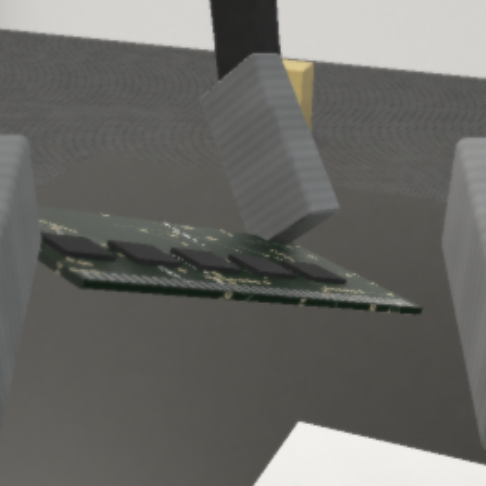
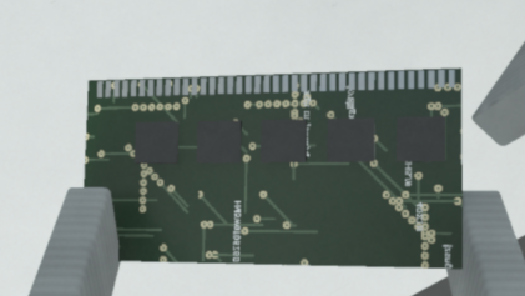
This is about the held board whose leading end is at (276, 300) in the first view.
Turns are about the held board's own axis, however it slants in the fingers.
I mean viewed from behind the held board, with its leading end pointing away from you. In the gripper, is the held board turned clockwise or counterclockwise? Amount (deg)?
Counterclockwise, 11.5°
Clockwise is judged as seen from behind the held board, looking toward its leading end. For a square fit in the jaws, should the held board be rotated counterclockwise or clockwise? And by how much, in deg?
Clockwise, 11.5°
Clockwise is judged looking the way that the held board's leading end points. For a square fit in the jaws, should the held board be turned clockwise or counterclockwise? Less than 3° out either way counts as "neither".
Clockwise
